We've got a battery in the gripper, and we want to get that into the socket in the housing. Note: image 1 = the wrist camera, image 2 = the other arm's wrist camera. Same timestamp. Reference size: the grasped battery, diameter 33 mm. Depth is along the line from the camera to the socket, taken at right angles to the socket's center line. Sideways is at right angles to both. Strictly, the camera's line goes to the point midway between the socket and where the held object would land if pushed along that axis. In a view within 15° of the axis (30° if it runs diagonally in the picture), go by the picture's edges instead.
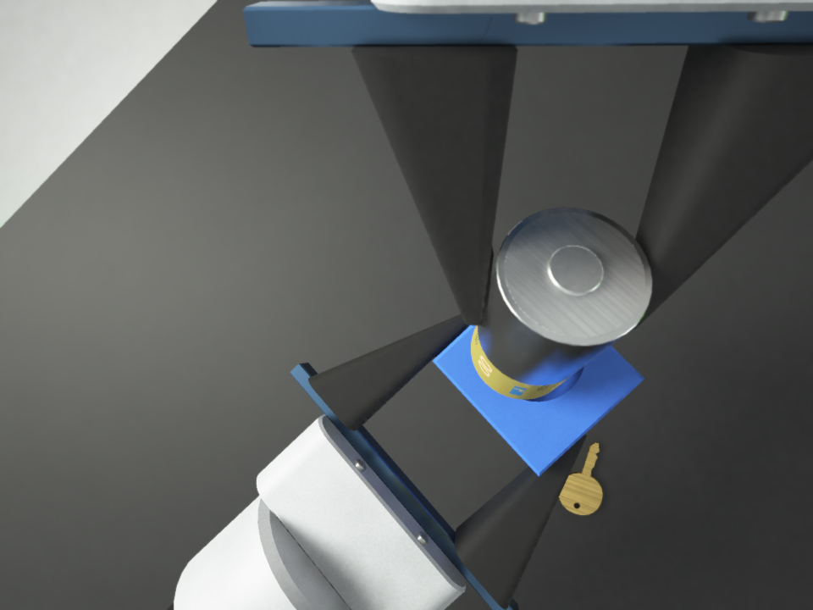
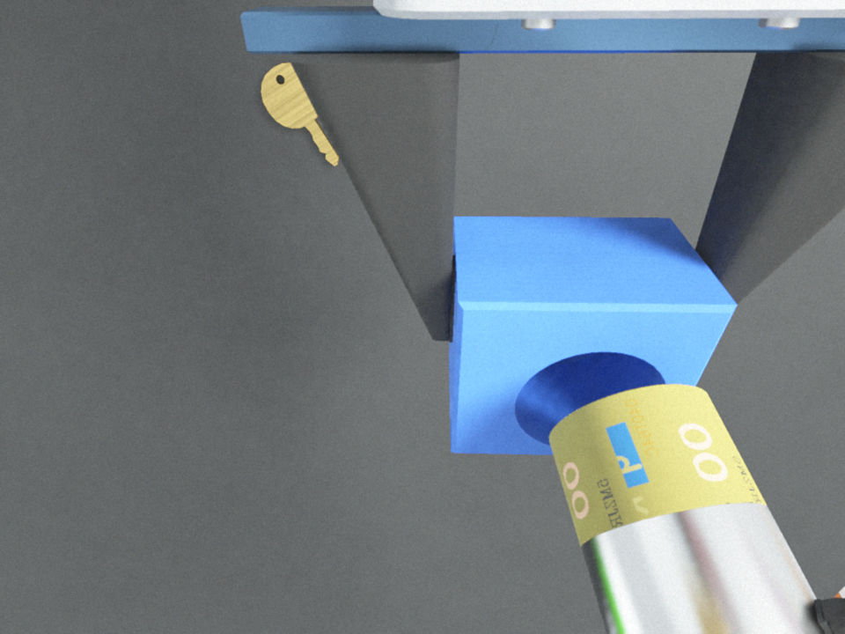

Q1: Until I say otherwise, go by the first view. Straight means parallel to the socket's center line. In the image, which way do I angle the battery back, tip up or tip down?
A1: Tip up

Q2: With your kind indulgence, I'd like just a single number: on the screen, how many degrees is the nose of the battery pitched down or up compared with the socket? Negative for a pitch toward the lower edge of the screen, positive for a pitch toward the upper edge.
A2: -16.1°

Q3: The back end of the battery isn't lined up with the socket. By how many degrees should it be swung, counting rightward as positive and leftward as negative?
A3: -4.3°

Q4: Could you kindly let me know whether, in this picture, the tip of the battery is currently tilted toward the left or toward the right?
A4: The tip is tilted toward the left.

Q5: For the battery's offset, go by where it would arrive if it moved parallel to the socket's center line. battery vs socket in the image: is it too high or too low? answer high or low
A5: high

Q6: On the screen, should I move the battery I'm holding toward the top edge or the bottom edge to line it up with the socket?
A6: bottom

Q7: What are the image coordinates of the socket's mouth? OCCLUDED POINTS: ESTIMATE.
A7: [535, 352]

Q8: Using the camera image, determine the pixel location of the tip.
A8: [519, 350]

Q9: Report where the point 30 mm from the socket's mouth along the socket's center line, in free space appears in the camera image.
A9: [552, 353]

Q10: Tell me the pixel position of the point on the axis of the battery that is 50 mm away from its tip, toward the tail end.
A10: [560, 291]

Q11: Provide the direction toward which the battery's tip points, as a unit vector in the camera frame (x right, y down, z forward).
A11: [0.03, 0.37, 0.93]

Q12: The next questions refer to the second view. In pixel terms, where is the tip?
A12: [625, 421]

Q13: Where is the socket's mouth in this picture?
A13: [589, 405]

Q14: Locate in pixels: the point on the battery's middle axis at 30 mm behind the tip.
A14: [689, 579]

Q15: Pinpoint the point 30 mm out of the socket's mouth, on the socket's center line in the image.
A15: [628, 532]

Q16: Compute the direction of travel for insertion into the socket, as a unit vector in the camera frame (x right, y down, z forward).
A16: [0.03, -0.63, 0.77]

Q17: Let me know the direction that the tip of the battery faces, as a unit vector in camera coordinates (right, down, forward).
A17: [-0.13, -0.80, 0.59]

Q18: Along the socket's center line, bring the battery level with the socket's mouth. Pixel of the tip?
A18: [615, 393]

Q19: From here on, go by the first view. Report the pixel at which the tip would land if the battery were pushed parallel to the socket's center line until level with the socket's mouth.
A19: [516, 350]

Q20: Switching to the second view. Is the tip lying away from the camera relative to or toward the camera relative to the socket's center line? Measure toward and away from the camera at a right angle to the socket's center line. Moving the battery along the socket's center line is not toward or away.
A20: Toward

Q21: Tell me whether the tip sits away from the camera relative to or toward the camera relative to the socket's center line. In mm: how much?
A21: Toward, 2 mm

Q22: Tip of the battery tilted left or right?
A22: Left

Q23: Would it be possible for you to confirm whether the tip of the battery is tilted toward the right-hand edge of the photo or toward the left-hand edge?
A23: It is tilted toward the left-hand edge.
